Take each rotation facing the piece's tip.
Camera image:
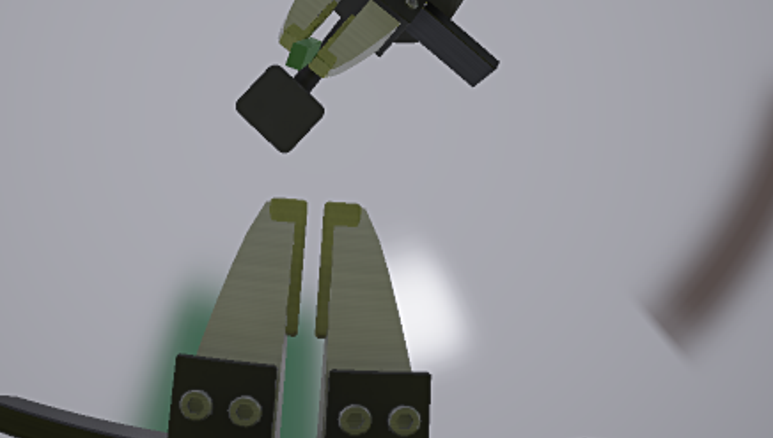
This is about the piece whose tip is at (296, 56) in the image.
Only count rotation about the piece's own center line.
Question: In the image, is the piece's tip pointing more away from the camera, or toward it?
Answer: Toward
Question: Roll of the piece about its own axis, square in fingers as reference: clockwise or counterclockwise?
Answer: Counterclockwise
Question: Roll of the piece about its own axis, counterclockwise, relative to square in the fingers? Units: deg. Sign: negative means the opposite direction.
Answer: 18
